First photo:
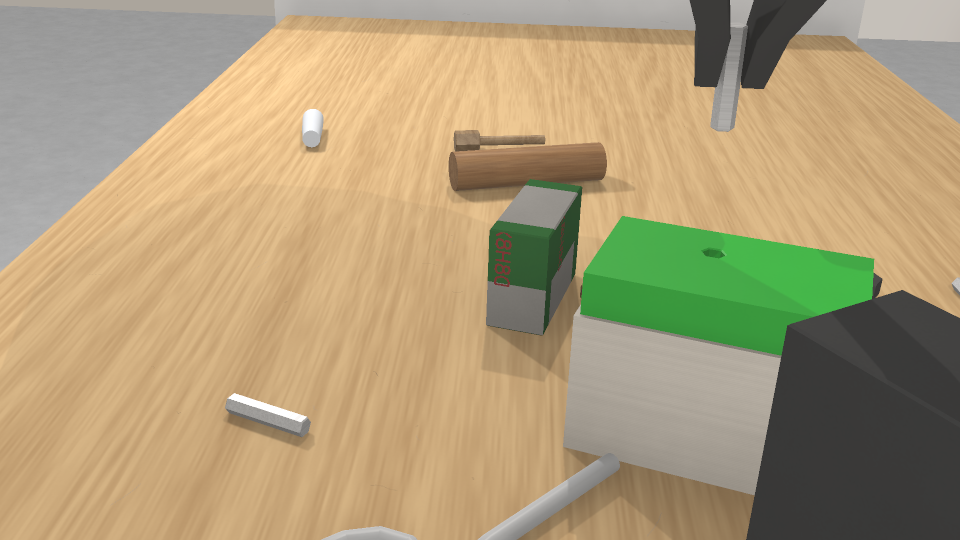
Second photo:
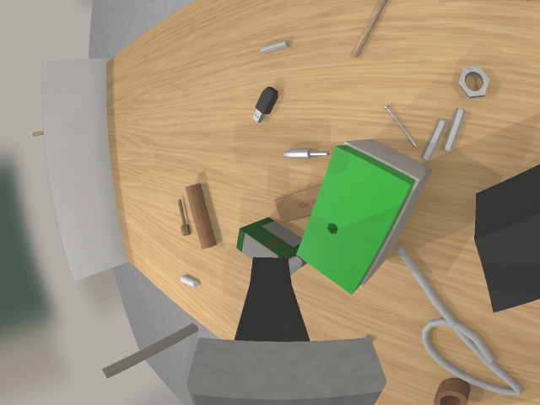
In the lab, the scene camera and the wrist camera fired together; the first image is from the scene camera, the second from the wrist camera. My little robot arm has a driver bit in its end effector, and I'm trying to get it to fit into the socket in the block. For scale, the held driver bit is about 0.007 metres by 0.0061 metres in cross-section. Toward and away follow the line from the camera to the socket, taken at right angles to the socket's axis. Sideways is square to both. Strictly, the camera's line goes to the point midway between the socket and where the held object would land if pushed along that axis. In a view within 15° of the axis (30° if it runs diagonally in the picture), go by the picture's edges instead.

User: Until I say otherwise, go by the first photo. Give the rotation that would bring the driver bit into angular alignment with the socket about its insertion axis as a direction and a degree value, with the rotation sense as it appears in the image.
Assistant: clockwise 15 deg
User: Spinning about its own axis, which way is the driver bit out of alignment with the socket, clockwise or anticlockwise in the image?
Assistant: It's out anticlockwise.
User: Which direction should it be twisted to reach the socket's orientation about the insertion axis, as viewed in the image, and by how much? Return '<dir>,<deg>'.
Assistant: clockwise,15
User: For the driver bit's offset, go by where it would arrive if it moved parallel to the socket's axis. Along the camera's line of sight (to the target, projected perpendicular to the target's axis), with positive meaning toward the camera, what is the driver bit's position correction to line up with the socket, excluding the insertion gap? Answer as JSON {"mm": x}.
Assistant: {"mm": -4.2}
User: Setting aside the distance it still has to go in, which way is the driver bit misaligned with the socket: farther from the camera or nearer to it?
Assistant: Nearer
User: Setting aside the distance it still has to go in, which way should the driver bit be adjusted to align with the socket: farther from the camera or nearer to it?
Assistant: Farther
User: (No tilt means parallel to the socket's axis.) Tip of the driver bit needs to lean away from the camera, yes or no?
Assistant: No
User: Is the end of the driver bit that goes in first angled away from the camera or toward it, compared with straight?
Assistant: away
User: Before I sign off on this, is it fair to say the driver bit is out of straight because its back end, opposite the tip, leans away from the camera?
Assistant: No
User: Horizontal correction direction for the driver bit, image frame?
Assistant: right
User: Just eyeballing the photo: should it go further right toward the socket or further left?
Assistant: It should go further right.
